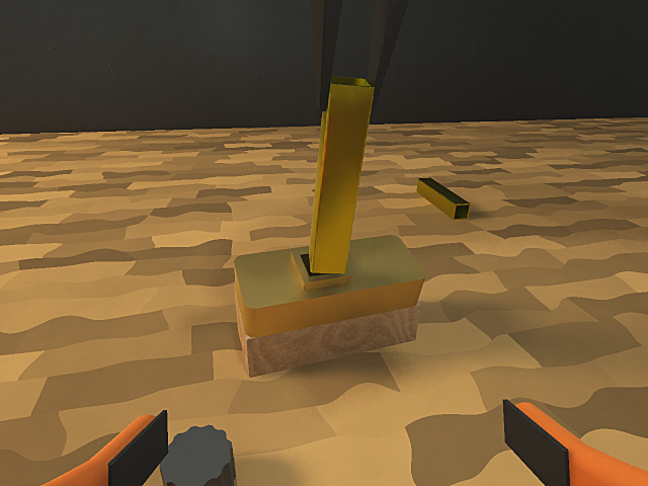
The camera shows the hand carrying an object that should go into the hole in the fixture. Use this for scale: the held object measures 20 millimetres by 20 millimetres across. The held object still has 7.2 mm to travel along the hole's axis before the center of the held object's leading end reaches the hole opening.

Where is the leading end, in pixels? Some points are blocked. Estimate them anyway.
(326, 263)
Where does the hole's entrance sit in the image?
(320, 263)
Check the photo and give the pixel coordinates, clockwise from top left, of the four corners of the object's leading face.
(308, 252), (341, 253), (345, 273), (310, 272)
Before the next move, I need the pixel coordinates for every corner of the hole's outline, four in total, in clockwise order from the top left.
(299, 254), (330, 250), (341, 271), (309, 276)
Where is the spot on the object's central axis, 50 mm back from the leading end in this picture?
(336, 184)
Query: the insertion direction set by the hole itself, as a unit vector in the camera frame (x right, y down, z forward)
[-0.09, 0.79, 0.61]
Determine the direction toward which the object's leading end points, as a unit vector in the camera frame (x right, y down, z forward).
[-0.09, 0.85, 0.52]
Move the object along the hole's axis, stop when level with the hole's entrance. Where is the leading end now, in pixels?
(325, 272)
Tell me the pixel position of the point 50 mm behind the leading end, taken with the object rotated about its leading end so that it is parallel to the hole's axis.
(335, 189)
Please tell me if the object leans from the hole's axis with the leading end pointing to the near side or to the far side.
Near side
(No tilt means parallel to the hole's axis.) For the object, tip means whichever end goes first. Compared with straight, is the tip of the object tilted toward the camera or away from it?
The tip is tilted 6° toward the camera.
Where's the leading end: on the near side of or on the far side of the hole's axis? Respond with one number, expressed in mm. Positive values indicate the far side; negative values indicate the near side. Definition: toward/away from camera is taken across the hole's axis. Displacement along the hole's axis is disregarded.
-8
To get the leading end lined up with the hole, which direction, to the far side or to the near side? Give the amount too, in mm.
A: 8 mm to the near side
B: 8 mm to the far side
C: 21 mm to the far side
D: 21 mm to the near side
B
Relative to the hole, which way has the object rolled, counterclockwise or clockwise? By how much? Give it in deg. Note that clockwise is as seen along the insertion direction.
Clockwise, 14°
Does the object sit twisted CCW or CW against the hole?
It sits twisted 14° CW.
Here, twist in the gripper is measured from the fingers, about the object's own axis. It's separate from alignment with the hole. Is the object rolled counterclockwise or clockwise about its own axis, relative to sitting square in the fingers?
Clockwise
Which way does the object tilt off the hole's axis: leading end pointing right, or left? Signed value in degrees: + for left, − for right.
0
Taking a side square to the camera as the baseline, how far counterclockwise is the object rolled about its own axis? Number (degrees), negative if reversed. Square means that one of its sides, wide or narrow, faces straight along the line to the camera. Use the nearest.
10
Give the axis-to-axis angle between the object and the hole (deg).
6°
